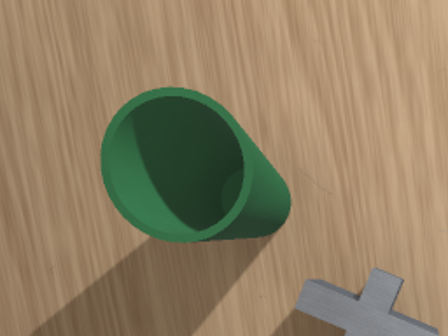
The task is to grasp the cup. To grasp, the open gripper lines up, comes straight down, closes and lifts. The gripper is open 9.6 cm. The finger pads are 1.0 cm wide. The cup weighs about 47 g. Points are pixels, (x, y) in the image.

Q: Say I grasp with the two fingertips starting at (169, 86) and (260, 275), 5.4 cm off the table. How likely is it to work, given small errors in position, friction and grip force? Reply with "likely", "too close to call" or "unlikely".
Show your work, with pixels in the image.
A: Way in: clear.
The fingers overlap it by 3.2 cm from their tips.
Width at the pads: 6.0 cm
Once gripped, the pads press on it about 5° from head-on.
Weight: about 47 g
Center of mass: (224, 187), 0.1 cm horizontally from the middle of where it's gripped
The pads can hold that.
Answer: likely
